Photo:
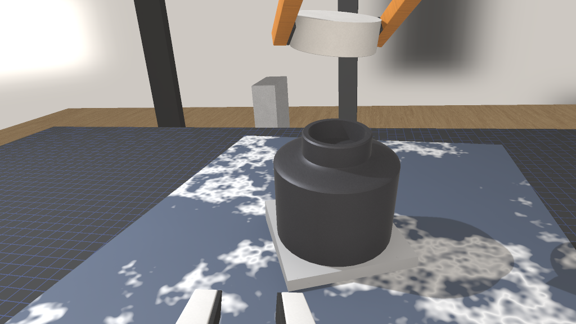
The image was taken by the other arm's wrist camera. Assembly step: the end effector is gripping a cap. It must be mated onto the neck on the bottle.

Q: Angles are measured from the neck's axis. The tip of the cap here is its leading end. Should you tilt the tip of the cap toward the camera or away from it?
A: away

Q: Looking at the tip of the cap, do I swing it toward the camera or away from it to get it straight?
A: Away

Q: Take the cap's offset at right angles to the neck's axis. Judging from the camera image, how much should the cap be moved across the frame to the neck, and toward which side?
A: 4.8 mm toward the right

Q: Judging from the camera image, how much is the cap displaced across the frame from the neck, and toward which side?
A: 4.8 mm toward the left

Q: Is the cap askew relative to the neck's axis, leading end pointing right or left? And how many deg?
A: left, 5°

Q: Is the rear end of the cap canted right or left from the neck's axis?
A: right

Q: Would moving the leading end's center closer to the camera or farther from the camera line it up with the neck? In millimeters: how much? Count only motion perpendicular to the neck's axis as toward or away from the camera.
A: farther, 1.6 mm
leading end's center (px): [332, 47]
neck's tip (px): [336, 131]
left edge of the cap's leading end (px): [289, 43]
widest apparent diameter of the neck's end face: 68 px
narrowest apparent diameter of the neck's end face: 28 px
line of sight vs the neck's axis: 66°
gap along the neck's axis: 58.2 mm
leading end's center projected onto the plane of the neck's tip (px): [330, 132]
